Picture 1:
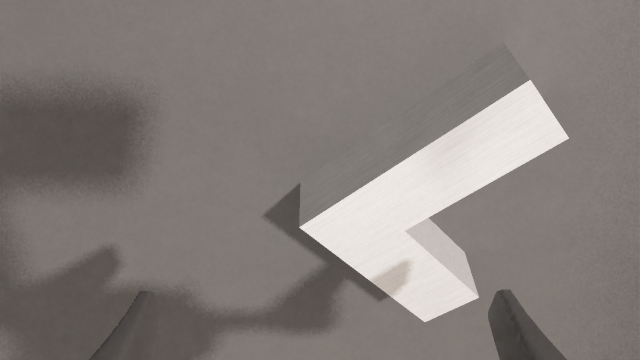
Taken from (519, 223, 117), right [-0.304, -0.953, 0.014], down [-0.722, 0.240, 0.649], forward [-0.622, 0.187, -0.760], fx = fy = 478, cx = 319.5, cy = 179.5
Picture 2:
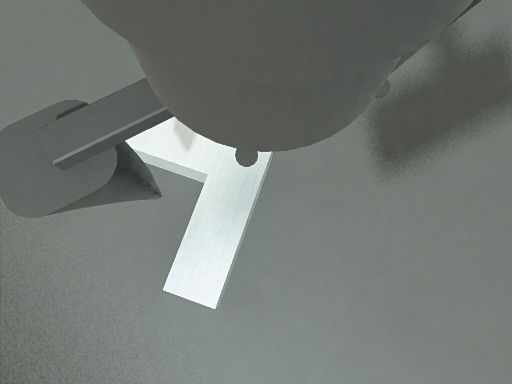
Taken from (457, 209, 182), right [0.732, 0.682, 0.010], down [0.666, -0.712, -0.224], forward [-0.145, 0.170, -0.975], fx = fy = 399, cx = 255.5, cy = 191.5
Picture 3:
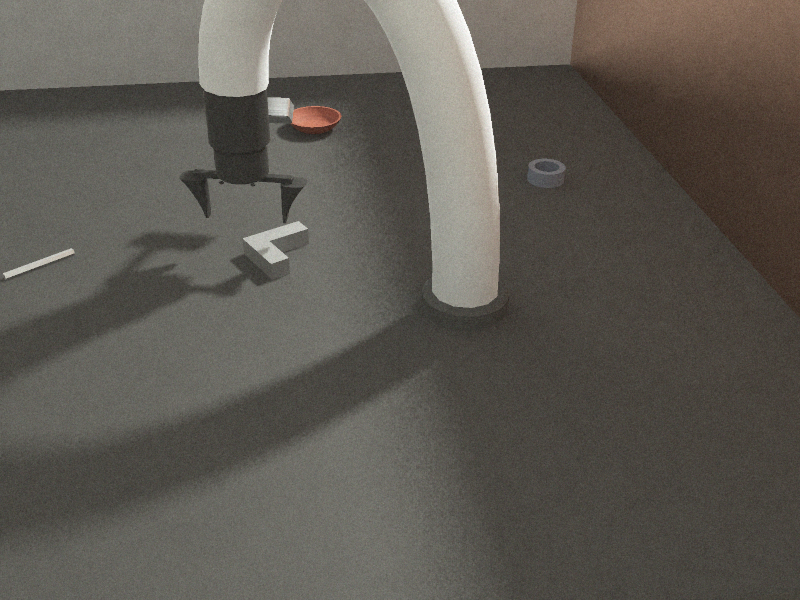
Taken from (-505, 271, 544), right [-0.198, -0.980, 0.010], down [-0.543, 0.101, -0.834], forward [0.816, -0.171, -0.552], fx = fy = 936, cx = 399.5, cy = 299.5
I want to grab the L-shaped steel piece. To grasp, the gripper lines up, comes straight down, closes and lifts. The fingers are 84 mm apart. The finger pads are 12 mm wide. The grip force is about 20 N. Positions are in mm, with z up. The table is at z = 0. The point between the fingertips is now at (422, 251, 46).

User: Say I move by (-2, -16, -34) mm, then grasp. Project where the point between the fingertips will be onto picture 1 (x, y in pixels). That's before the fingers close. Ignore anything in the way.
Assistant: (375, 202)

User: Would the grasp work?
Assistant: Yes.
